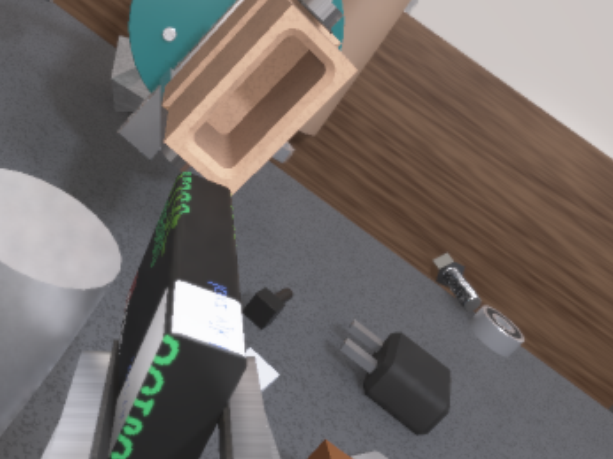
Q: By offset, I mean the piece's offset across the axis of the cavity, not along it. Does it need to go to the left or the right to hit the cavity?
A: right
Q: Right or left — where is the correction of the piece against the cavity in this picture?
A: Right
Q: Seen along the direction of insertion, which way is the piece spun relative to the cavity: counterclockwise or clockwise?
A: It's spun counterclockwise.
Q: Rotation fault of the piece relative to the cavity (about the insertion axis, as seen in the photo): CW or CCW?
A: CCW
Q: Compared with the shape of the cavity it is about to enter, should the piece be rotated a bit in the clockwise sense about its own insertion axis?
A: Yes
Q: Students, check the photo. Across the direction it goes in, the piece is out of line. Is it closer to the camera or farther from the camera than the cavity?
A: Farther
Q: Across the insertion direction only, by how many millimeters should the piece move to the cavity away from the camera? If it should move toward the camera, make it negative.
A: -22.2 mm
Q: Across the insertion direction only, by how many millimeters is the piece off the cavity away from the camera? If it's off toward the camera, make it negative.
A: +22.2 mm
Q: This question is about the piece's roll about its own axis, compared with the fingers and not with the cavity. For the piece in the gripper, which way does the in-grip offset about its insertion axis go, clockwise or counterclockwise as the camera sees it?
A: clockwise
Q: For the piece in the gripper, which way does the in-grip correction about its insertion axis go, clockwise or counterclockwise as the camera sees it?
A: counterclockwise
